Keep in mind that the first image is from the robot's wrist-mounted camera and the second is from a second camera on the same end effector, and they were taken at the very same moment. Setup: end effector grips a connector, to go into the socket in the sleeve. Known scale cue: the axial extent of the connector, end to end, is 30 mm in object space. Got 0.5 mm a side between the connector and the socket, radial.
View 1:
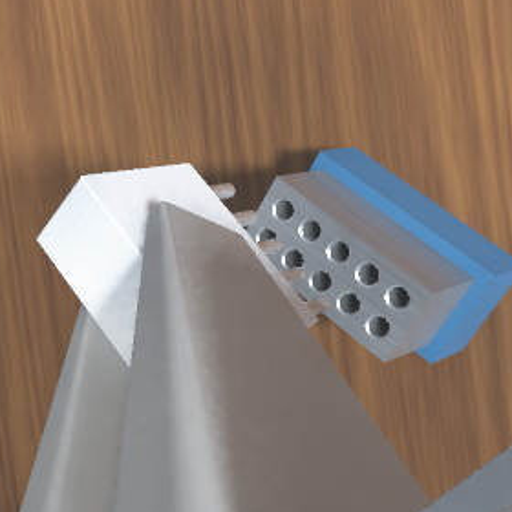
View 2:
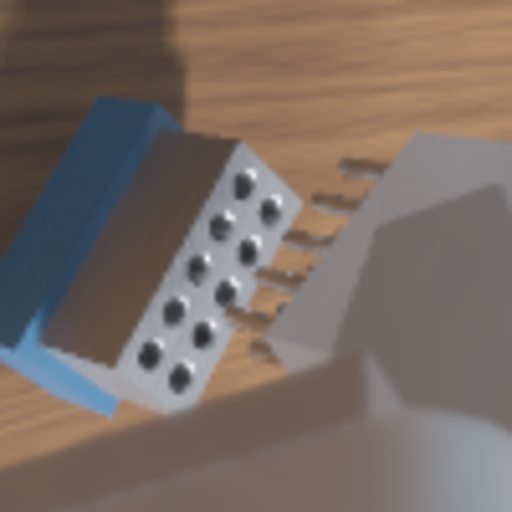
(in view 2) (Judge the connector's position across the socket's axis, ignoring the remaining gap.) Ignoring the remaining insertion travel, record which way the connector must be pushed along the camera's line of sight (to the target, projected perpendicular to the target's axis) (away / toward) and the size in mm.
Toward, 1.4 mm
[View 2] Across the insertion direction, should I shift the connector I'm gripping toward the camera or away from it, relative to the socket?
I should shift it toward the camera.
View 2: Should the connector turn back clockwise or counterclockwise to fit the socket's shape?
counterclockwise
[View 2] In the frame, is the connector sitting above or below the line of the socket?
Above
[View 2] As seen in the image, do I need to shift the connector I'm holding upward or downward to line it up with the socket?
downward
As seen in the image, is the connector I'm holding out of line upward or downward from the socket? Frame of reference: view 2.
upward
